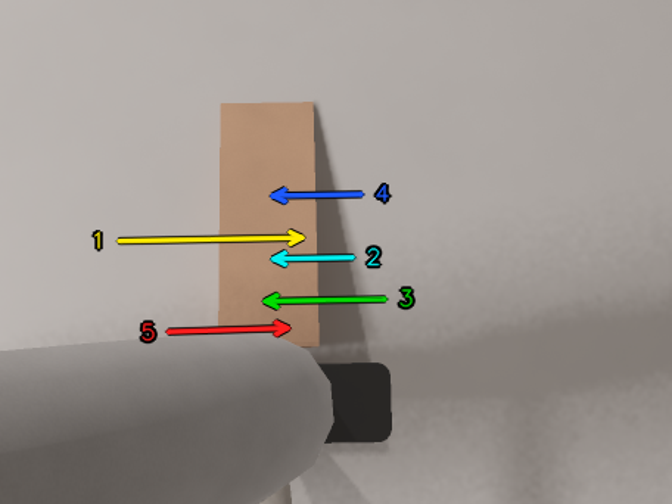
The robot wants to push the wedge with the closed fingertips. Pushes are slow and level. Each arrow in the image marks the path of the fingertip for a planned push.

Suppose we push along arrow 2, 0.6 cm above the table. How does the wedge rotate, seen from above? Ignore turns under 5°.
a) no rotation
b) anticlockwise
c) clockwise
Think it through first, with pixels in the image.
The push goes from (352, 257) to (273, 258).
In the image, it goes mostly left.
The center of mass is at (268, 257).
The push's line passes through the center of mass.
Pushing left, through the center of mass, slides it with almost no turn.
Answer: a
